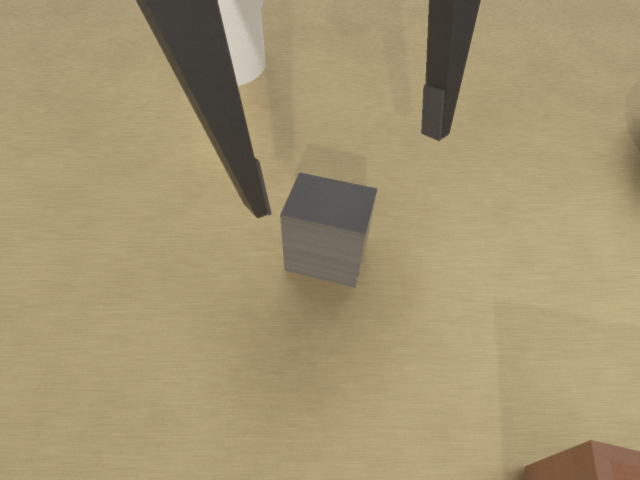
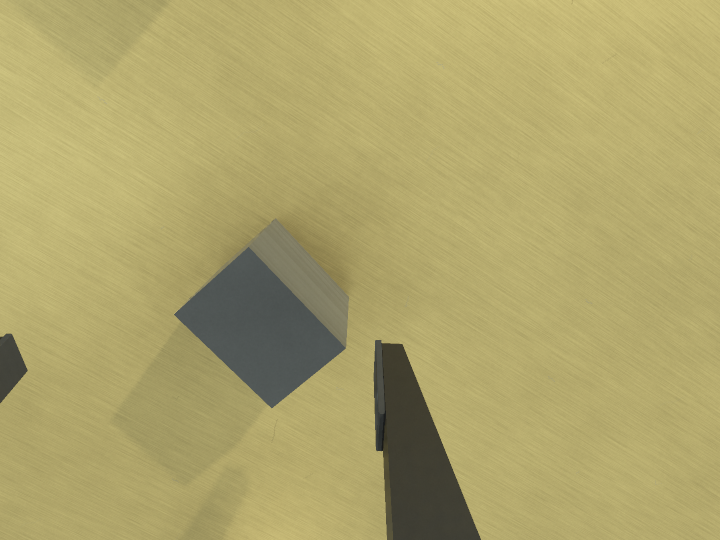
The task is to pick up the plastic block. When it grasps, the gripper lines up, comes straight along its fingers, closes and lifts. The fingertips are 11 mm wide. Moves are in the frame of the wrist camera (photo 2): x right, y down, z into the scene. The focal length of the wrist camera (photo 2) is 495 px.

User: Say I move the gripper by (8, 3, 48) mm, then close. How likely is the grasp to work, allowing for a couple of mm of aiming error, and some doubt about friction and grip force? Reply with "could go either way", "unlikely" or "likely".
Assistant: unlikely
